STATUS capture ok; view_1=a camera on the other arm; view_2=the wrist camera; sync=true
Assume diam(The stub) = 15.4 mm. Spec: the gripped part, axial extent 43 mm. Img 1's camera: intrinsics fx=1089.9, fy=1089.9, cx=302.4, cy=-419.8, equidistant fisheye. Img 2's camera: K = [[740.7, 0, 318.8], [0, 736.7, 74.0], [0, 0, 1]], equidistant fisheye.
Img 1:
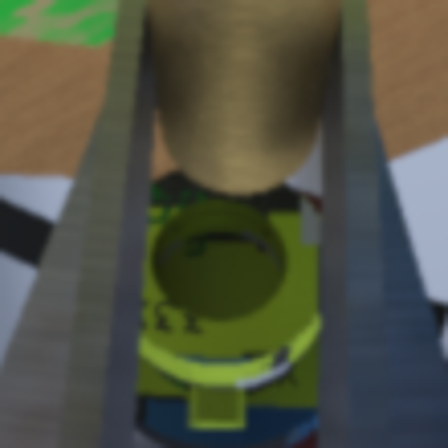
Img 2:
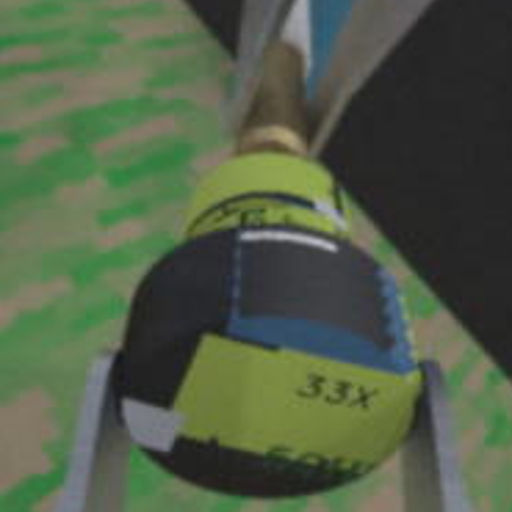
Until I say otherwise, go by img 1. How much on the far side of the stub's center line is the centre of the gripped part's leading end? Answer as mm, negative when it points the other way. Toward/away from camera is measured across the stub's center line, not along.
-5.4

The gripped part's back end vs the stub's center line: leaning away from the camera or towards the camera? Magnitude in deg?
2.1° towards

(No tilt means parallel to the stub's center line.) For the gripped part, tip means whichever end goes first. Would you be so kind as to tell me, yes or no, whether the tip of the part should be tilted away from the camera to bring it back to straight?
No

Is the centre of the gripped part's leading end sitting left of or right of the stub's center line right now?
left
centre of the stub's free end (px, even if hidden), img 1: [238, 130]
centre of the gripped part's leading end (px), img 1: [219, 259]
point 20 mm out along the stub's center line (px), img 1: [236, 198]
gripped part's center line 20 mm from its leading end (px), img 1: [221, 306]
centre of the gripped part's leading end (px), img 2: [267, 222]
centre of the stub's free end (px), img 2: [270, 164]
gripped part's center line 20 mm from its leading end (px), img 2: [267, 299]
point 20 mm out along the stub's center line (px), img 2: [267, 222]
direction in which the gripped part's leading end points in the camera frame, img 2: [-0.06, -0.39, 0.92]
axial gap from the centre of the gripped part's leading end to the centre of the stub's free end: 27.6 mm
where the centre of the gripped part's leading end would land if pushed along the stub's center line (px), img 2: [271, 140]
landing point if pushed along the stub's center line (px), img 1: [218, 178]

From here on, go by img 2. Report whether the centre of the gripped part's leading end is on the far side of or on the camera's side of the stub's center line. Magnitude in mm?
5.7 mm to the camera's side

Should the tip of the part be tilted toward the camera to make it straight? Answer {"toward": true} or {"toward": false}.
{"toward": true}

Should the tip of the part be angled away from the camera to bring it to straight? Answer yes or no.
no

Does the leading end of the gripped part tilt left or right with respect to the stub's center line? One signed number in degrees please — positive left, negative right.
1.5

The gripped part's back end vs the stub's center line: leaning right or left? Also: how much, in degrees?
1.5° right
